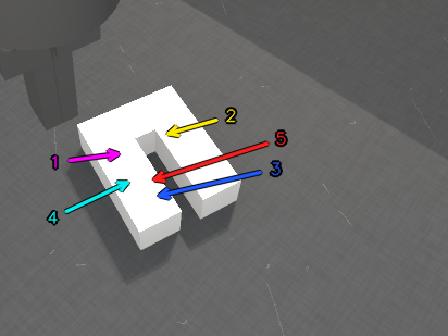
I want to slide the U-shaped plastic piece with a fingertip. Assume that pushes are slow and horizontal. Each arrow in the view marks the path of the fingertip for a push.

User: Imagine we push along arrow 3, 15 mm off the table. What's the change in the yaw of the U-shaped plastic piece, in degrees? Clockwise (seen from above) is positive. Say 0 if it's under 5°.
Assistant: 38
